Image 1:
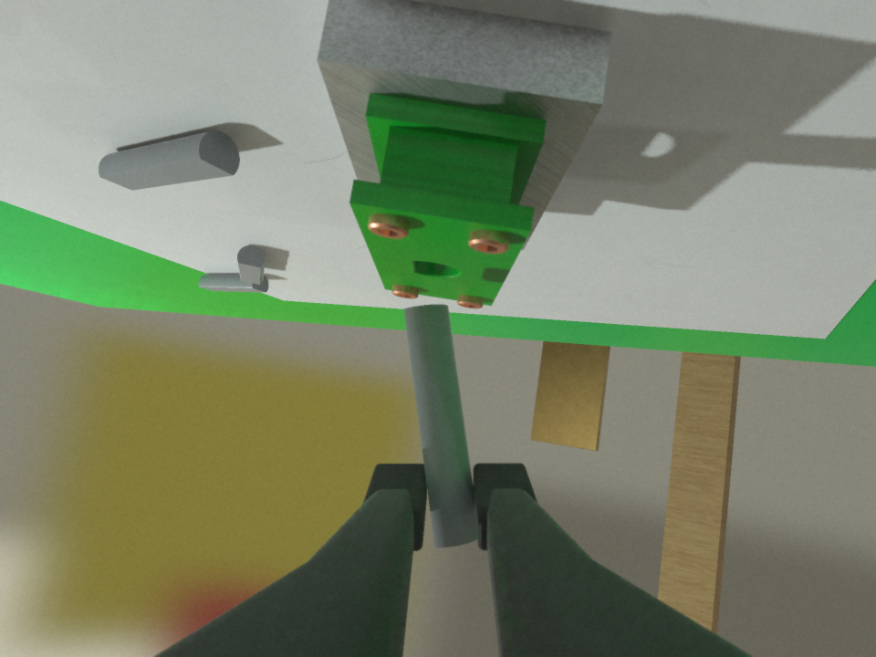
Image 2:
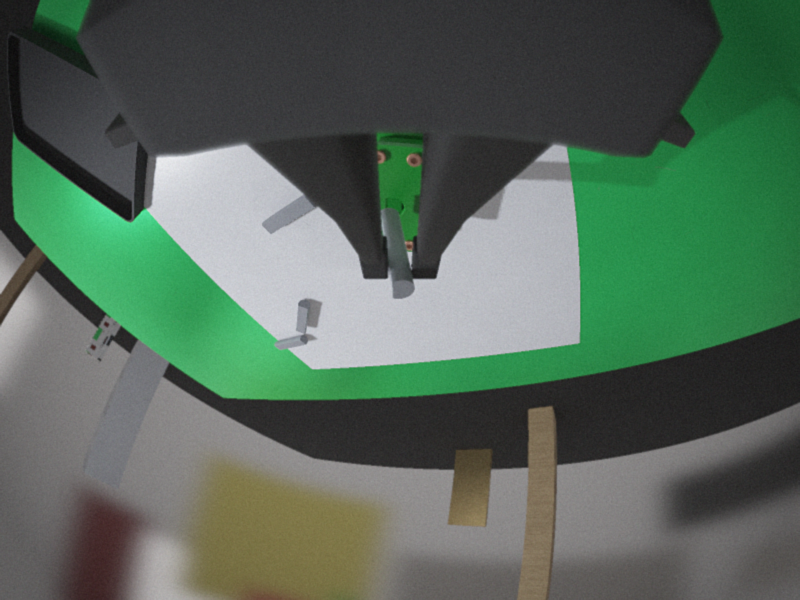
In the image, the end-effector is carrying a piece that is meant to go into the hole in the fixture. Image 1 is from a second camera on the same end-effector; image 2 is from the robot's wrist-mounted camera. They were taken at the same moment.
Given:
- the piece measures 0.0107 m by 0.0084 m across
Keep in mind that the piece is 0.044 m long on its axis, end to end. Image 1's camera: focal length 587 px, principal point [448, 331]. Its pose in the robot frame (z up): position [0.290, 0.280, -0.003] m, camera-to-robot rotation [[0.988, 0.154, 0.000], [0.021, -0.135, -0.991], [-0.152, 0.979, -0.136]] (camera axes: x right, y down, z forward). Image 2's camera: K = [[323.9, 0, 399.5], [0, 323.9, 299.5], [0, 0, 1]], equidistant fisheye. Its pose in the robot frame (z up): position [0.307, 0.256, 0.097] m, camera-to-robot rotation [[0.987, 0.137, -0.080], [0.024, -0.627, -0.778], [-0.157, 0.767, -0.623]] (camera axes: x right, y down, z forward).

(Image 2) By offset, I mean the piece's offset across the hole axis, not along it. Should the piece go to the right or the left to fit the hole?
It should go to the right.
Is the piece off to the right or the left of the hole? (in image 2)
It's off to the left.
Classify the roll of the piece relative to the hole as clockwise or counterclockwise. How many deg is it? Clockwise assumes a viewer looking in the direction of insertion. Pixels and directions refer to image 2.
Counterclockwise, 2.1°
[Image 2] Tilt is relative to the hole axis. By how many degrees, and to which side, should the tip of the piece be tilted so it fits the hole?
16.2° to the right
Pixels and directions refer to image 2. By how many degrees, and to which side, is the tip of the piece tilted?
16.2° to the left
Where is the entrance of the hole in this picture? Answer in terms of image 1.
[431, 269]
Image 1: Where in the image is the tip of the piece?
[421, 310]
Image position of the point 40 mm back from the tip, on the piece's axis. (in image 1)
[448, 517]
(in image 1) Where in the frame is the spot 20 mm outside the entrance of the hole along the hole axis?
[415, 368]
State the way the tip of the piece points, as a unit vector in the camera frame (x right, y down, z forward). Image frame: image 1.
[-0.14, -0.98, 0.12]
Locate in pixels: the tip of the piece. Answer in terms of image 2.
[388, 217]
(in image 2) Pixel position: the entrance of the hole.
[392, 207]
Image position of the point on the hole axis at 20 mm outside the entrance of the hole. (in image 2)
[384, 233]
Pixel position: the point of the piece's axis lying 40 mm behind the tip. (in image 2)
[399, 281]
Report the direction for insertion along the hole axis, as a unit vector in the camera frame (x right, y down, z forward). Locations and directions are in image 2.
[0.16, -0.77, 0.62]
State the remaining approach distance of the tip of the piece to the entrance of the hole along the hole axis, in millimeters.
8 mm
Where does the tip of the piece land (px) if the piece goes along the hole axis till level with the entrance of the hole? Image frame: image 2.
[391, 207]
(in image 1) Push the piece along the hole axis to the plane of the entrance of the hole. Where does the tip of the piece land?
[427, 269]
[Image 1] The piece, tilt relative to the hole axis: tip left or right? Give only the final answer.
Left
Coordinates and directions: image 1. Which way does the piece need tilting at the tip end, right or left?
Right
